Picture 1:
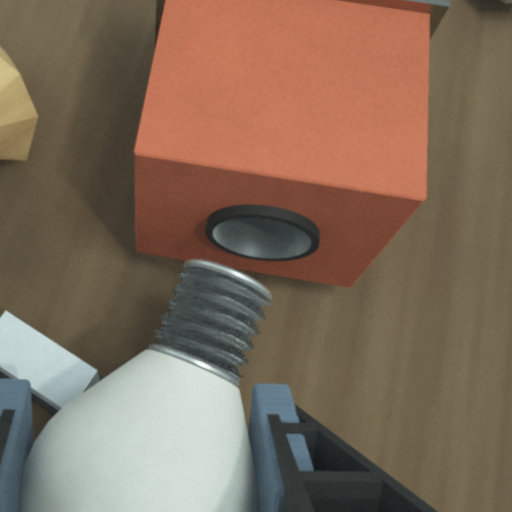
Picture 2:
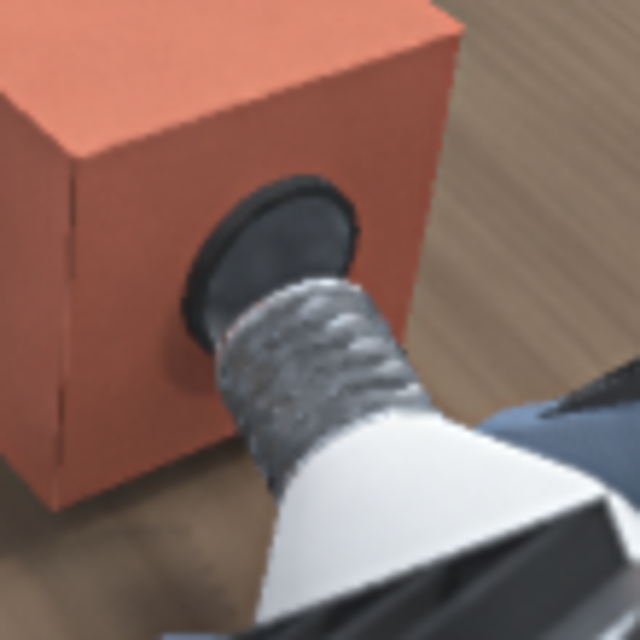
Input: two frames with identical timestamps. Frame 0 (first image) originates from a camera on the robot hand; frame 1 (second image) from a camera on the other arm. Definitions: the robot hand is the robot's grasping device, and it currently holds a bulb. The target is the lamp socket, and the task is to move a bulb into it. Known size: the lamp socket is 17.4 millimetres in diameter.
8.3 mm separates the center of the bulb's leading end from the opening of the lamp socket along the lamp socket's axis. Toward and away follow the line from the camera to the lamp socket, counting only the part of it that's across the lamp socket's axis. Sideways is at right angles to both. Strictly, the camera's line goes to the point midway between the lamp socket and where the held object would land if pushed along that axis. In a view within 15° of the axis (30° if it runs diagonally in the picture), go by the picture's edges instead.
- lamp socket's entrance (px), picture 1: (261, 239)
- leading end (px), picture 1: (228, 278)
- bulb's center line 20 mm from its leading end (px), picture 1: (185, 387)
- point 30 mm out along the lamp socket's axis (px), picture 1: (241, 408)
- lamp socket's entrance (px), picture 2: (278, 276)
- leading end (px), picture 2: (292, 341)
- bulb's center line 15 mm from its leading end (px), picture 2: (360, 464)
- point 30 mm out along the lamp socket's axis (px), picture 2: (486, 465)
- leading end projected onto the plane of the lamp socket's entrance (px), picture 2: (238, 291)
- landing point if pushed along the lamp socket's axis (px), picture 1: (234, 235)

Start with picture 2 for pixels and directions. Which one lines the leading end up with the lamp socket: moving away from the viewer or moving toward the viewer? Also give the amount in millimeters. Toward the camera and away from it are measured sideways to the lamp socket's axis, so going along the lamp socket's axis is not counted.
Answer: away, 3.1 mm

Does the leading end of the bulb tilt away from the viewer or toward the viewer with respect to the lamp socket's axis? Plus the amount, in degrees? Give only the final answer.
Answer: away, 3°

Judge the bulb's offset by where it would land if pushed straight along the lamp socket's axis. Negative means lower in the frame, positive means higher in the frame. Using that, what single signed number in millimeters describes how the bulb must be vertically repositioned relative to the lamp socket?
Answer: +3.6 mm

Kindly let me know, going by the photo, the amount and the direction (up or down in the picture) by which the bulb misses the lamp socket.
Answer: Down, 3.6 mm

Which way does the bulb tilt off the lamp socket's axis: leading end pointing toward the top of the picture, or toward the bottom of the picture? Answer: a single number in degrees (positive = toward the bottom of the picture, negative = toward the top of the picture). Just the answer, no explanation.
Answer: -15

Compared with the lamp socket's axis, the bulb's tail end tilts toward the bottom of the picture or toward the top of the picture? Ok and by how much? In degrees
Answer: down, 15°

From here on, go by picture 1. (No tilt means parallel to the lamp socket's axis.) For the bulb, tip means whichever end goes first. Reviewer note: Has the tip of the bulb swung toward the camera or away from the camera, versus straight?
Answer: The tip has swung 6° toward the camera.

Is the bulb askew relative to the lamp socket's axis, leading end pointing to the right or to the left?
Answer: right

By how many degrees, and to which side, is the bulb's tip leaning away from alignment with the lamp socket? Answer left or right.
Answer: 14 degrees, right
